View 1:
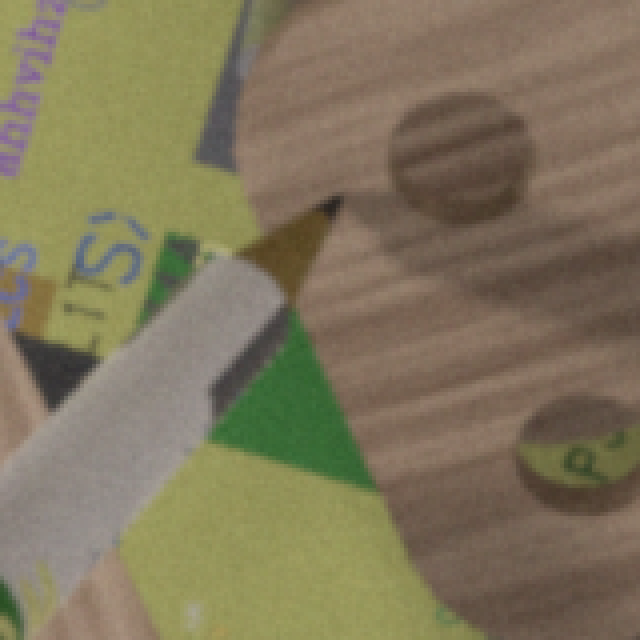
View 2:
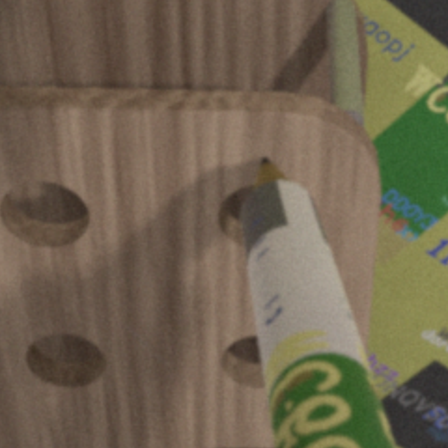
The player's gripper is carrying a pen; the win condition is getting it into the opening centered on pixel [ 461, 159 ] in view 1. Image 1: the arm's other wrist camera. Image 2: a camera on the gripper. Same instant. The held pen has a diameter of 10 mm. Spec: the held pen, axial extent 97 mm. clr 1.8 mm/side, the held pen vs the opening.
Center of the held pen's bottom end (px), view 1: [339, 197]
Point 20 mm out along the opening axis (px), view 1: [461, 258]
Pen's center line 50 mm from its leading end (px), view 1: [82, 478]
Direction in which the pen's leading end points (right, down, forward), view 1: [0.45, -0.37, 0.81]
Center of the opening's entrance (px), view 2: [261, 218]
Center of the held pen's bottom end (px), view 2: [265, 159]
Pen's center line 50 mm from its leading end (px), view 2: [302, 313]
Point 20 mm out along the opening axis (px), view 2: [258, 312]
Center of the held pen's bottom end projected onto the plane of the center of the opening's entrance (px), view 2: [265, 158]
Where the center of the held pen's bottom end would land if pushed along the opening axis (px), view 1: [339, 196]

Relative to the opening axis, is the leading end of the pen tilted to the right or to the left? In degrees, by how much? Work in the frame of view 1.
Right, 20 deg

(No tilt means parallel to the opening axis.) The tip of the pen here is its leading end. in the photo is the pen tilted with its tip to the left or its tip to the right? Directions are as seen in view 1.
right

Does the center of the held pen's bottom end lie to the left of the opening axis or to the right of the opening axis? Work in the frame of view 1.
Left

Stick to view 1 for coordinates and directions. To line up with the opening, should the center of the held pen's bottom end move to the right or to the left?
Right

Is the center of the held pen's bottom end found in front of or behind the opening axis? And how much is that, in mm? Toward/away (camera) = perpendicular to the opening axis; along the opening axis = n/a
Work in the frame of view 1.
Behind, 4 mm

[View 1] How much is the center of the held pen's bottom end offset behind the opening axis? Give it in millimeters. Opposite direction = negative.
+4

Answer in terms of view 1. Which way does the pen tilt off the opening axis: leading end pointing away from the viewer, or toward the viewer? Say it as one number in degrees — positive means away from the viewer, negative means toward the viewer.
-3

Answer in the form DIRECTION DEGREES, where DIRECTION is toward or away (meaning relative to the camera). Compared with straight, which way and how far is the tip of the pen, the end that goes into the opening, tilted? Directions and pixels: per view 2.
away 20

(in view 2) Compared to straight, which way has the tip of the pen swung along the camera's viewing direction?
Away from the camera
